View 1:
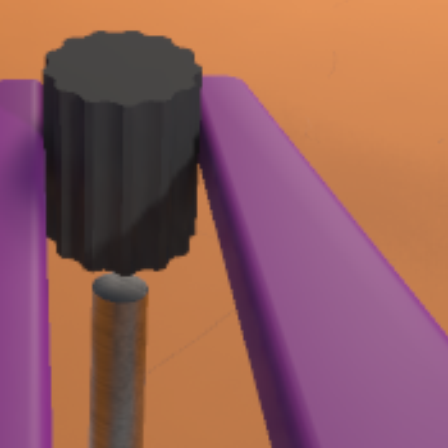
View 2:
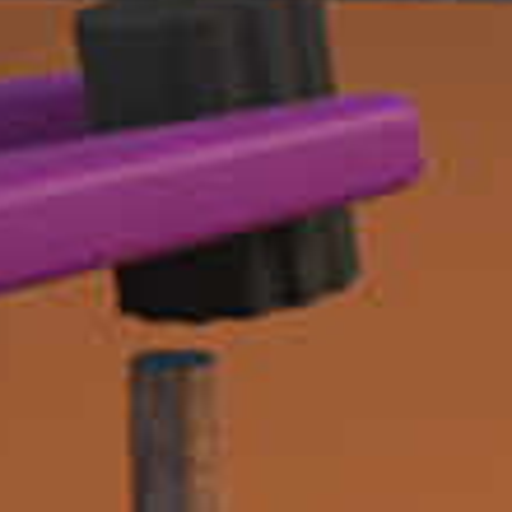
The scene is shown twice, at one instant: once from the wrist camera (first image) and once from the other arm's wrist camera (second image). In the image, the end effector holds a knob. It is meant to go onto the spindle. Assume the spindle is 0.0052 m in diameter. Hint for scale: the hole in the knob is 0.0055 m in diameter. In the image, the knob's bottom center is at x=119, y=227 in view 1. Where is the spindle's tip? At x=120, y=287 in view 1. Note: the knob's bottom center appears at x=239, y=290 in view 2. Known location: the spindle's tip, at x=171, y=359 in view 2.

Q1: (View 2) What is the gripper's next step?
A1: Tilt the knob's rear end 8° right, pivoting on its bottom. Move the knob 4 mm left and 1 mm closer to the camera. Then push it straight on.
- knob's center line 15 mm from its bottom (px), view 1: x=121, y=86
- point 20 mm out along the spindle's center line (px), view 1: x=125, y=81
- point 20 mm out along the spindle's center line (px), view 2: x=164, y=15
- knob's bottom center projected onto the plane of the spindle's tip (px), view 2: x=239, y=354
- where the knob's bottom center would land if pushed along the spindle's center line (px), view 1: x=118, y=264

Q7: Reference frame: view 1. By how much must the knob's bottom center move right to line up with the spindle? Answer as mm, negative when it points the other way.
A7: 0

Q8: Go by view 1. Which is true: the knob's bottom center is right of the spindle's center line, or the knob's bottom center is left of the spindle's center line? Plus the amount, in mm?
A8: 0 mm
